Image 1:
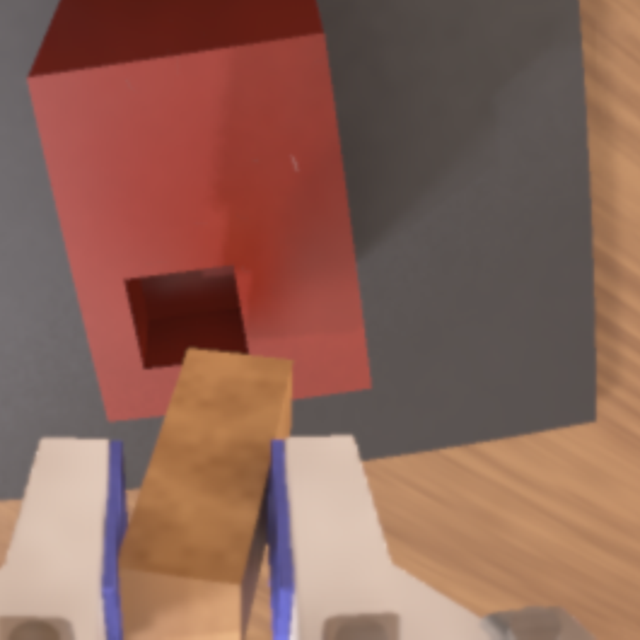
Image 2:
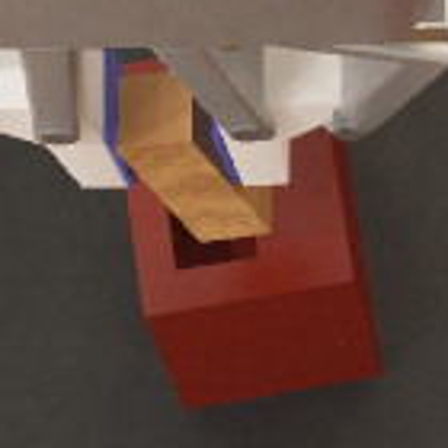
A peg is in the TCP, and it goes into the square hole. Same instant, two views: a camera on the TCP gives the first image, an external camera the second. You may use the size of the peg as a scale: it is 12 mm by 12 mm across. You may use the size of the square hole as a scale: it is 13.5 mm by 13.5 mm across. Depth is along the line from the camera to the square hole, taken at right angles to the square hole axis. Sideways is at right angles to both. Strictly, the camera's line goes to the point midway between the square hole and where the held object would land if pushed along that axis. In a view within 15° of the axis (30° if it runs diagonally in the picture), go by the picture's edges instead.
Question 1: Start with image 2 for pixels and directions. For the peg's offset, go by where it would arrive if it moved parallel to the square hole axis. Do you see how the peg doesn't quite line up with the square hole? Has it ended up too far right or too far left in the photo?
It's ended up too far right.
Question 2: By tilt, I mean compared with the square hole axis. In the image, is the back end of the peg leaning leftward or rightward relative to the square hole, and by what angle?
Leftward, 11.8°
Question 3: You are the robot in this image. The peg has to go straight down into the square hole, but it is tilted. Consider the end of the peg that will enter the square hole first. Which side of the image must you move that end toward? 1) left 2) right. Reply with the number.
1
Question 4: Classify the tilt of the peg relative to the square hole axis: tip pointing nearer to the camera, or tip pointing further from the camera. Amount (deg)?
2.8 deg further
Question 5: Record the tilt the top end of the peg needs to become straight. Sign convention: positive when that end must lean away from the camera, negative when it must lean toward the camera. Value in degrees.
2.8°
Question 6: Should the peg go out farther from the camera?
Yes
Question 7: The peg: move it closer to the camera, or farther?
Farther
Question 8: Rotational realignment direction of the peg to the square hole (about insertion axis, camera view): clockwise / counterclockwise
counterclockwise
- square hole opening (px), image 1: [187, 318]
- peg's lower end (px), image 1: [240, 393]
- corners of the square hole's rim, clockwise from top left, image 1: [123, 279], [233, 264], [249, 356], [143, 369]
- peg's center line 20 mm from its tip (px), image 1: [206, 516]
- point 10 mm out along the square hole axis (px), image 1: [184, 363]
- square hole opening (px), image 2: [211, 228]
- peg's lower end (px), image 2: [236, 202]
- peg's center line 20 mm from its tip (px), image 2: [188, 148]
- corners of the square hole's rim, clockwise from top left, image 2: [165, 200], [247, 186], [258, 256], [175, 270]
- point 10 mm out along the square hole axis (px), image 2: [199, 195]
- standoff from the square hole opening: 12.1 mm
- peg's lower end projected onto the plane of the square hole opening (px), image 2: [250, 242]
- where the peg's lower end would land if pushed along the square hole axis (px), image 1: [239, 338]
